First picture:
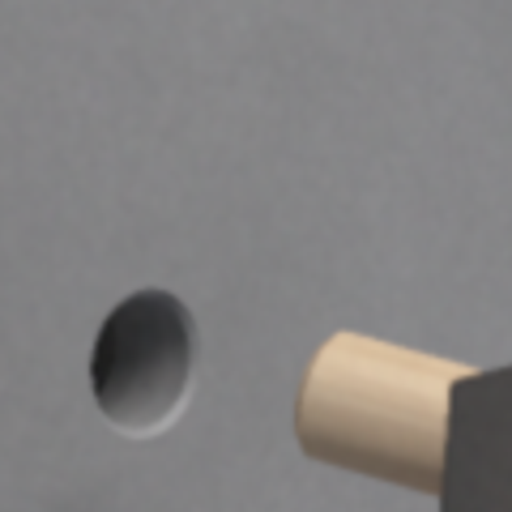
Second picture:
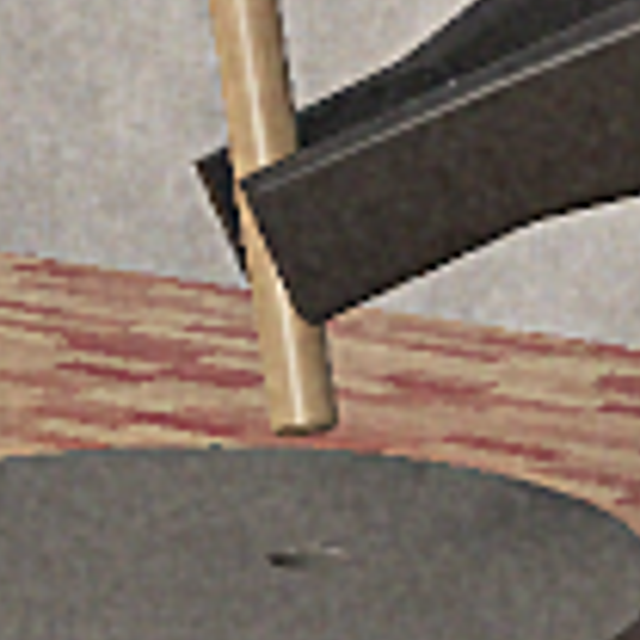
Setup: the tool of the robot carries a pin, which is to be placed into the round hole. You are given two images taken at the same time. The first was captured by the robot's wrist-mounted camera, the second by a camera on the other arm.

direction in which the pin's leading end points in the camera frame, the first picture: [-0.94, -0.28, 0.22]
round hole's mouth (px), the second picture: [308, 557]
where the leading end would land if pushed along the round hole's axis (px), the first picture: [137, 358]
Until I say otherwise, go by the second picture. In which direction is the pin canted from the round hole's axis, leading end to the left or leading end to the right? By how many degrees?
5.9° right
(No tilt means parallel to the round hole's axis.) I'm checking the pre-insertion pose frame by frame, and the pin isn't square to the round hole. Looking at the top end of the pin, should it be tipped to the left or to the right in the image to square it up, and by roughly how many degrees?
To the right, about 5.9°
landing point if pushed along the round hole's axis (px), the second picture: [311, 559]
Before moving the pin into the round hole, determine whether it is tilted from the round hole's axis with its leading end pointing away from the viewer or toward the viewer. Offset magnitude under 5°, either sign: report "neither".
toward
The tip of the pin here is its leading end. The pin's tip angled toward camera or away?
toward
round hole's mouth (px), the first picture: [147, 364]
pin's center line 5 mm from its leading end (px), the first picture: [405, 418]
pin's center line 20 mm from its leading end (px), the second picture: [277, 230]
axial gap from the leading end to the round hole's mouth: 13.1 mm
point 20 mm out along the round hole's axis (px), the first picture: [430, 418]
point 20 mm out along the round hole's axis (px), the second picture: [300, 362]
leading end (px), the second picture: [306, 433]
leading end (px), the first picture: [317, 392]
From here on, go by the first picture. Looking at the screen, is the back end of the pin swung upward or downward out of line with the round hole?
downward
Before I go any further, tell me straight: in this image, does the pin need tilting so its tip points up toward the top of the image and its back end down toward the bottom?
No
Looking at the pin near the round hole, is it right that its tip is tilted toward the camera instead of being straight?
Yes
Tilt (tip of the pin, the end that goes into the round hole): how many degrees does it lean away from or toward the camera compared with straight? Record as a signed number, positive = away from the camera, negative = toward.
-19.2°
